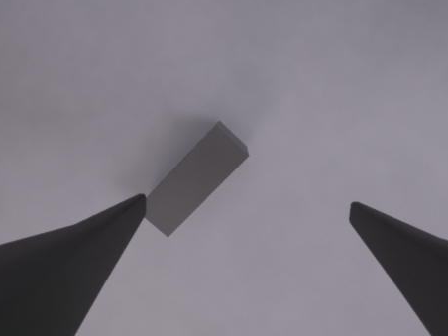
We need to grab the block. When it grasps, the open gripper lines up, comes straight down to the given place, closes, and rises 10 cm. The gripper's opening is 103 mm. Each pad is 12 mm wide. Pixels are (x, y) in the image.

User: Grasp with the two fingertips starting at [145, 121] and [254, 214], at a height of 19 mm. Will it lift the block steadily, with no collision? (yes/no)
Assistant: yes
